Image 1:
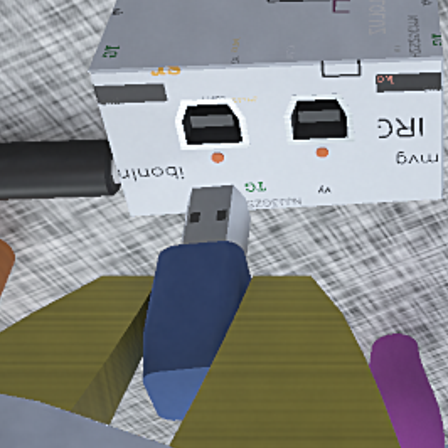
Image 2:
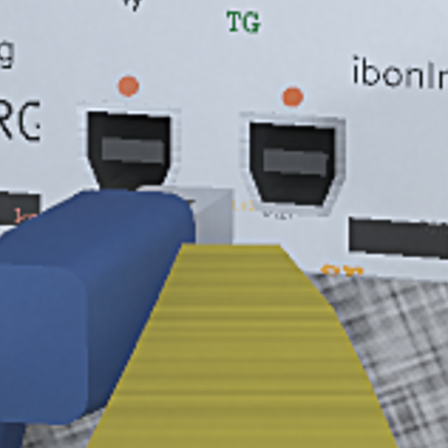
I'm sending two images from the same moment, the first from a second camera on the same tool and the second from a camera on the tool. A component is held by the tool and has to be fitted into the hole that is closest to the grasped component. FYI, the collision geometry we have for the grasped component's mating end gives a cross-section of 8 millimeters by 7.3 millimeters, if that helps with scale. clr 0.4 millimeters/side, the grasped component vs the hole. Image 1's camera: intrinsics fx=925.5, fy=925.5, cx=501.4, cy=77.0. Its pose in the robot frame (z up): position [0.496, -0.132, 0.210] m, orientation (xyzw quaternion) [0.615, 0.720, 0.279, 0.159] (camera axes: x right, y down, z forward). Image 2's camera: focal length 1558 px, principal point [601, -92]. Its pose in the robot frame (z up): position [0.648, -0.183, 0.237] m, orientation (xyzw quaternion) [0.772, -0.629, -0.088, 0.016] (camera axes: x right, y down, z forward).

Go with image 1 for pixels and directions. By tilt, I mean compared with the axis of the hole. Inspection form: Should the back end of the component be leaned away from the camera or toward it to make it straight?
The back end should be leaned 4° toward the camera.
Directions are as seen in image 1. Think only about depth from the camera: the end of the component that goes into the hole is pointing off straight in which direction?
Toward the camera
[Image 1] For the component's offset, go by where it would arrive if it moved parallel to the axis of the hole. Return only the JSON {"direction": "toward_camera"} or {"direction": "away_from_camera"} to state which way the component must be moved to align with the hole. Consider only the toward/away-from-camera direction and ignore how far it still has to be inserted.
{"direction": "away_from_camera"}
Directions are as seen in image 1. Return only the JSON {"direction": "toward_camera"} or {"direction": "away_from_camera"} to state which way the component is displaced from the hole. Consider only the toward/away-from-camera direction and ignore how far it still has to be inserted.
{"direction": "toward_camera"}
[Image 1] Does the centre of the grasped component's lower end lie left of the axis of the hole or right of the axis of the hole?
right
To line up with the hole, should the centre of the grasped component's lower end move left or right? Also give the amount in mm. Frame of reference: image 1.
3.1 mm left
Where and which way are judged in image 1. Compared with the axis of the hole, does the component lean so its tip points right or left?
left
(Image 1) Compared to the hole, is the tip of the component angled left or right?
Left.
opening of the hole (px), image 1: [211, 124]
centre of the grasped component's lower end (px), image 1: [217, 202]
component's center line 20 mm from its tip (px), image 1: [201, 322]
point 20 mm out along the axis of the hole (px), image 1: [192, 215]
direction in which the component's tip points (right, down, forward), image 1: [-0.12, -0.65, 0.75]
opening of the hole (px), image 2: [292, 164]
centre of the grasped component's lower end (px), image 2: [191, 227]
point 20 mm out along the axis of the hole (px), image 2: [220, 234]
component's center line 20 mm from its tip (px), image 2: [87, 298]
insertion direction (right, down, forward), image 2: [0.12, -0.14, 0.98]
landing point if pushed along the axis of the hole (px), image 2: [259, 165]
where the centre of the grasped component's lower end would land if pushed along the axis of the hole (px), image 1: [232, 121]
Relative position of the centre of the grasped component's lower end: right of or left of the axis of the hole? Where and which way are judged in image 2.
left
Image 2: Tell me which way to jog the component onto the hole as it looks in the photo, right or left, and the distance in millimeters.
Right, 3.3 millimeters
